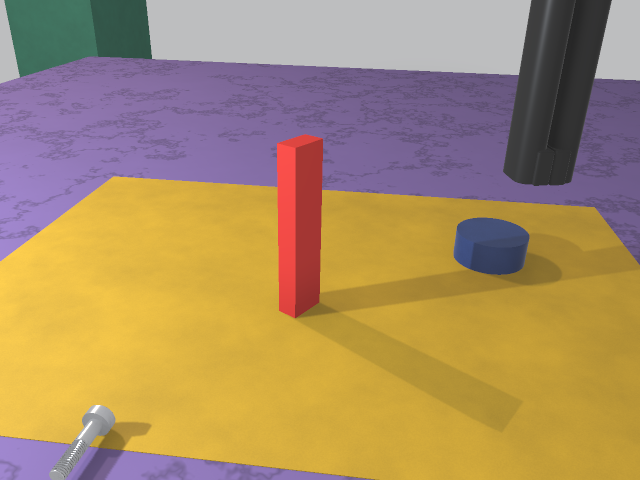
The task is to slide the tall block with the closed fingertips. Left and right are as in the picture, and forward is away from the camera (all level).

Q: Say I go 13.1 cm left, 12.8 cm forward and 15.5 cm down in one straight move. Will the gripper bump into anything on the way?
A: Yes.
